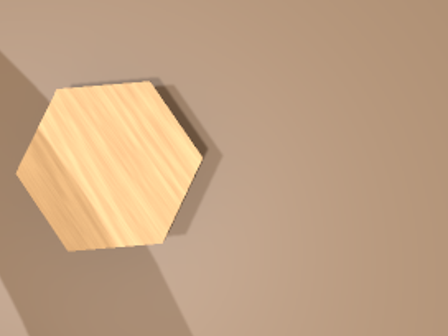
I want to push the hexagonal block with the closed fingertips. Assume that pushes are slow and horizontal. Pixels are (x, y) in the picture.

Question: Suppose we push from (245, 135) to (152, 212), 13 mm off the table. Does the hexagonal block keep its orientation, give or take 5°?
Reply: No
